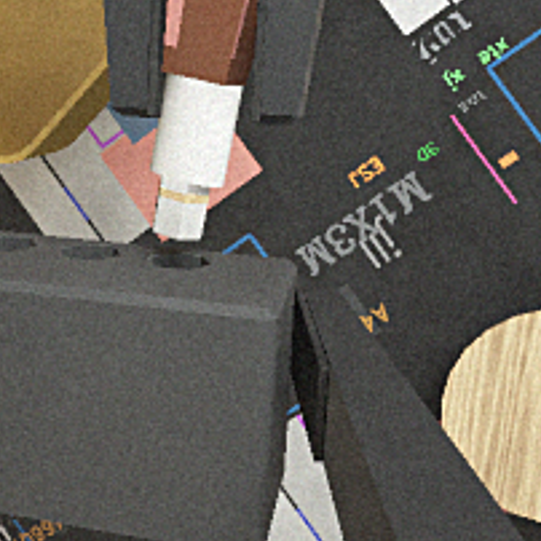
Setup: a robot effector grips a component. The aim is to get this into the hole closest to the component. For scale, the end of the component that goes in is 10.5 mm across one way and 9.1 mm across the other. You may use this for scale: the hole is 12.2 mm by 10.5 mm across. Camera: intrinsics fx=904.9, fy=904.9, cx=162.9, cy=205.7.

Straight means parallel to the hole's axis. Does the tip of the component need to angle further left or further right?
Further right
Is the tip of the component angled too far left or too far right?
Too far left
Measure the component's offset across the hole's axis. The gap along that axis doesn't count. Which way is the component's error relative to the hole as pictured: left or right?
Left
